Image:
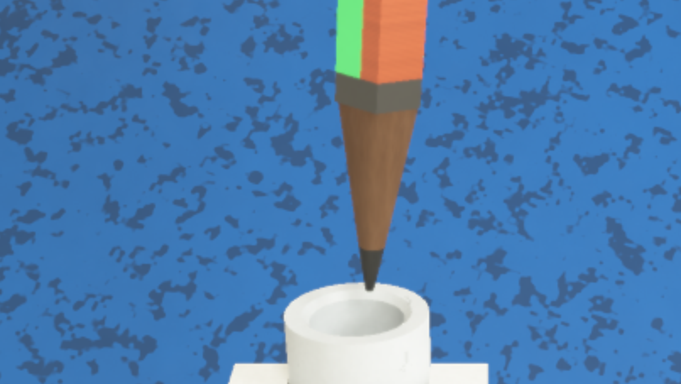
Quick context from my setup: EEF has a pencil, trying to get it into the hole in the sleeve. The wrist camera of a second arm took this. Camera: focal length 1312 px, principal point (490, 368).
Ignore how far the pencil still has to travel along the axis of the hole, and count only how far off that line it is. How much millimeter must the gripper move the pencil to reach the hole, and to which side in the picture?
1.6 mm to the left
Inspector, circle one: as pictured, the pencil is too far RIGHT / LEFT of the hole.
Right
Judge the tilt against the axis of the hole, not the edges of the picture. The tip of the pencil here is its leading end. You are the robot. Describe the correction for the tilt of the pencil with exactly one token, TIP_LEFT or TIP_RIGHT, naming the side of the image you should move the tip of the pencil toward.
TIP_RIGHT
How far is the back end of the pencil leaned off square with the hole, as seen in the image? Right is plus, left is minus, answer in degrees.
5°
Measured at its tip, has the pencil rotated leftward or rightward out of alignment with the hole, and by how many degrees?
Leftward, 5°
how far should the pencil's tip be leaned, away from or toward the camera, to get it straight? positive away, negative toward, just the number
-5°
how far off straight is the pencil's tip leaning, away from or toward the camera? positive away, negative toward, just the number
+5°
